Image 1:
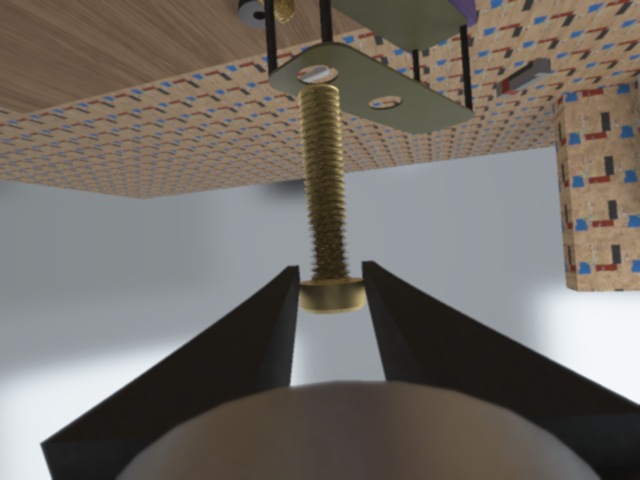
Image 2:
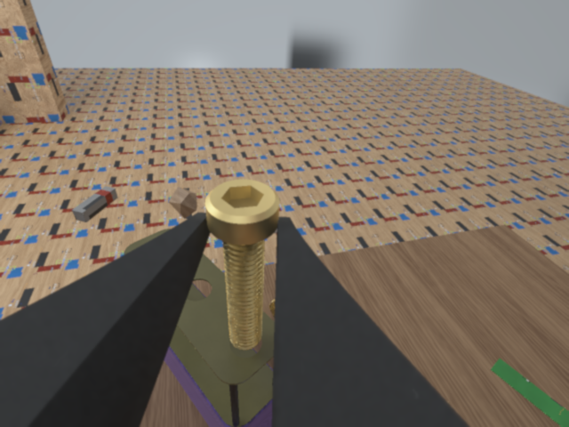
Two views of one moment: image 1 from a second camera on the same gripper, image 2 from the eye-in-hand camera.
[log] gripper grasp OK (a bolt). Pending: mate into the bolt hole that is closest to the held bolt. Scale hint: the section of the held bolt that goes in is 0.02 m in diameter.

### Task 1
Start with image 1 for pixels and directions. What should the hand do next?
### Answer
It's lined up and straight, so push it straight in.
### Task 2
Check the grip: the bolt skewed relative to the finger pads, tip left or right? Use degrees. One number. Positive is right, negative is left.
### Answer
0
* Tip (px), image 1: (318,91)
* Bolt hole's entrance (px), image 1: (317,76)
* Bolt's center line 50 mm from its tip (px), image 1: (325,195)
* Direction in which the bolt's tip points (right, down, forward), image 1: [-0.07, -1.00, 0.02]
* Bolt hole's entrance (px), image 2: (245,342)
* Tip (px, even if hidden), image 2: (245,335)
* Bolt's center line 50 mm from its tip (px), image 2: (244,282)
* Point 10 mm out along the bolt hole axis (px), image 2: (245,333)
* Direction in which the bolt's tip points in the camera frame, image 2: [-0.06, 0.79, 0.61]
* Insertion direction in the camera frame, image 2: [-0.07, 0.79, 0.61]
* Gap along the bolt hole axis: 0.7 cm
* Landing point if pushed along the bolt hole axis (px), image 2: (245,342)
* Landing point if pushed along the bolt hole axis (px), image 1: (317,76)
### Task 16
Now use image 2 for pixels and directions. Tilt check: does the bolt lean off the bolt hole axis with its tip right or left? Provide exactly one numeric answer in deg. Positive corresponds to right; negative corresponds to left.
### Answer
0
